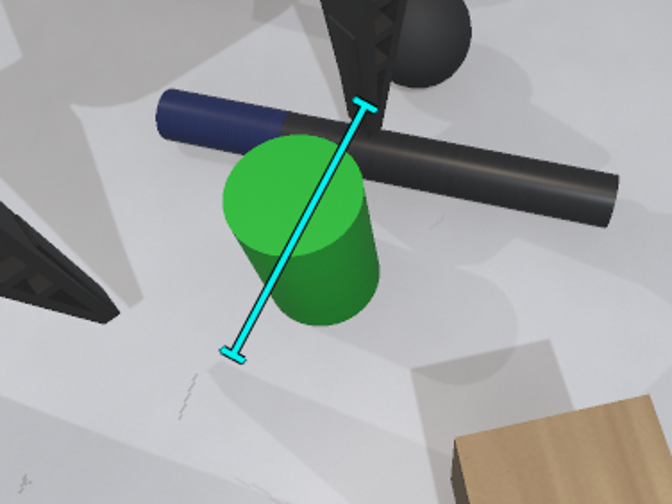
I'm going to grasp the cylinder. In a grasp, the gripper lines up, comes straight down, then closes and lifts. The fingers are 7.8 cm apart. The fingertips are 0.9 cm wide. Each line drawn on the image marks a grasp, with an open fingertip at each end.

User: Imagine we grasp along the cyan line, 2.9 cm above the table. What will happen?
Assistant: It's held firmly, and lifts cleanly.
